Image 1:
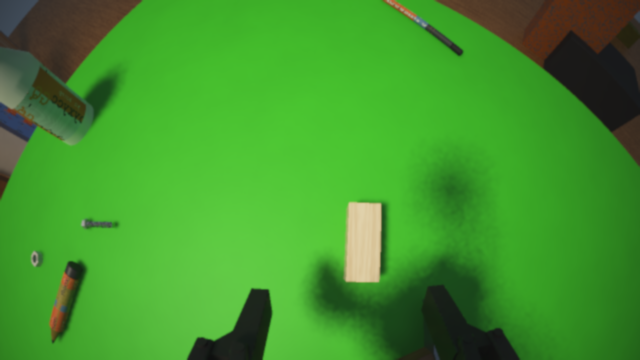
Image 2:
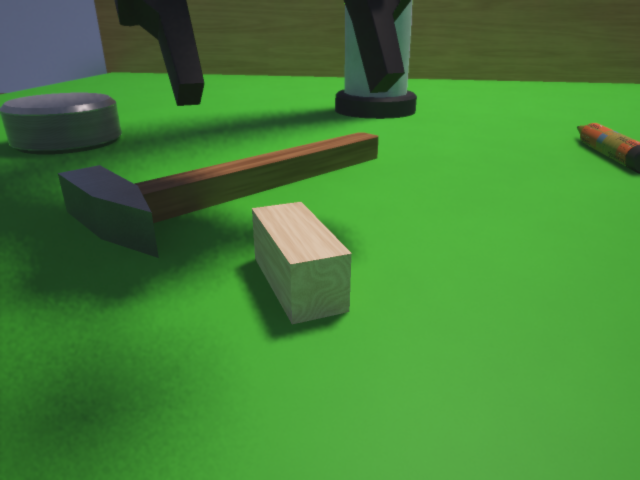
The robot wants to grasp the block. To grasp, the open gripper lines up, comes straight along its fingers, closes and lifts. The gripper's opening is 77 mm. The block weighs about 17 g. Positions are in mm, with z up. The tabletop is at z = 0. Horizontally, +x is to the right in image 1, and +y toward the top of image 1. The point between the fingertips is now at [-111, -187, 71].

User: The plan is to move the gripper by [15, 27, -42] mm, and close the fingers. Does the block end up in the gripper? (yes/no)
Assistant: no
